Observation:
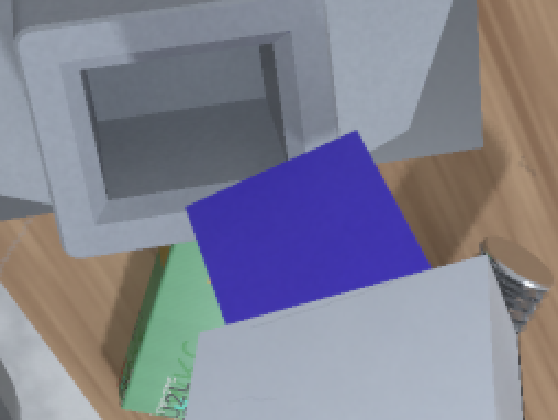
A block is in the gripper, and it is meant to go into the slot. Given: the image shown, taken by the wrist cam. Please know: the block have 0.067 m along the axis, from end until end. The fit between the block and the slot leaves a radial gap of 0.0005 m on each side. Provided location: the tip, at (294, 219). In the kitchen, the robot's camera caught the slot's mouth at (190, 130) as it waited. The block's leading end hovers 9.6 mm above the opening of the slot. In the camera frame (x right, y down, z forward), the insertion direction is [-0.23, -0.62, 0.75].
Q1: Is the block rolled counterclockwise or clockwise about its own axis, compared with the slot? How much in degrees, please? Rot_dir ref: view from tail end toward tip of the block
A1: 15° counterclockwise
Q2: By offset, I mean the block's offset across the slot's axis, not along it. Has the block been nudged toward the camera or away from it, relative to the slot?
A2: Away from it
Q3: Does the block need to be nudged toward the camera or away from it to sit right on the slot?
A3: Toward it
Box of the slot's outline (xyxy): [80, 50, 292, 208]
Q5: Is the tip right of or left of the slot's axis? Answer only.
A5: Right
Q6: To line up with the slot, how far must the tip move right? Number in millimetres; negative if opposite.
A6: -8
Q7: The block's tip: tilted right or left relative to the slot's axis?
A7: Left
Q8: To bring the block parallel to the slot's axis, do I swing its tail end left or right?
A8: Left
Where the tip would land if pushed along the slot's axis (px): (280, 175)
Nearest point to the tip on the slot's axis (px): (200, 174)
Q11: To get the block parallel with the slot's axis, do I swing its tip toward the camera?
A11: No
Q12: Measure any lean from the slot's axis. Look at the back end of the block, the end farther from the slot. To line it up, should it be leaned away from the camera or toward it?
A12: Toward it
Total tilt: 4°
